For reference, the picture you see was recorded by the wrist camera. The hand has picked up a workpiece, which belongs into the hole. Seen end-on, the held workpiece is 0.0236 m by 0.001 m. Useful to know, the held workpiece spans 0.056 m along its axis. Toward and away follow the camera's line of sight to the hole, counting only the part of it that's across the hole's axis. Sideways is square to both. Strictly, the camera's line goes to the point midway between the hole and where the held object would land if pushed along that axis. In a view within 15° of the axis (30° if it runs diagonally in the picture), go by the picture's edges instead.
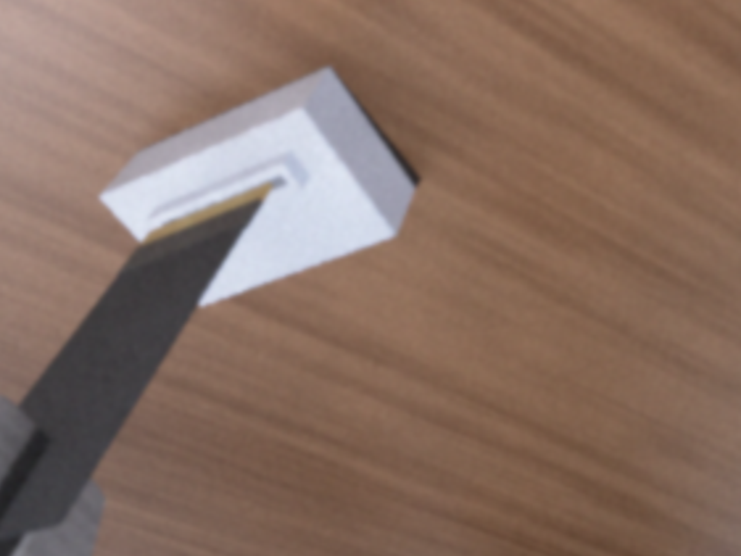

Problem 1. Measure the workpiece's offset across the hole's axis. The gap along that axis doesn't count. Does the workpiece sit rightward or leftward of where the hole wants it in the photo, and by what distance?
Leftward, 1 mm

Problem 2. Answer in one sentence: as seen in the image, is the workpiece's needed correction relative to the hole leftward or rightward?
Its needed correction is rightward.

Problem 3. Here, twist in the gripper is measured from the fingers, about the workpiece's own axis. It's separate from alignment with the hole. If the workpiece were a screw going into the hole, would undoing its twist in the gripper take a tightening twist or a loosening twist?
It would take a tightening twist of 4.3 degrees.

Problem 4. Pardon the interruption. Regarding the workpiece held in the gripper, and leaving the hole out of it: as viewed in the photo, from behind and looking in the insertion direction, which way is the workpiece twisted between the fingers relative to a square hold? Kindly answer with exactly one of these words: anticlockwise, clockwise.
anticlockwise

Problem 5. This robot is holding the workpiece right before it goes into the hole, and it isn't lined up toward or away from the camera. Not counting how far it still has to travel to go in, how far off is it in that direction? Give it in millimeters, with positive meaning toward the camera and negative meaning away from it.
+2 mm

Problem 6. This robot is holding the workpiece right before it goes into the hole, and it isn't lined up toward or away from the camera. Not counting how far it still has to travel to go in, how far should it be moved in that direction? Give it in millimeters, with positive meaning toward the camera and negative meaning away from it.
-2 mm

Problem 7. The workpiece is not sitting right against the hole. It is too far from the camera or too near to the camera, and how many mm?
Too near to the camera, by 2 mm.
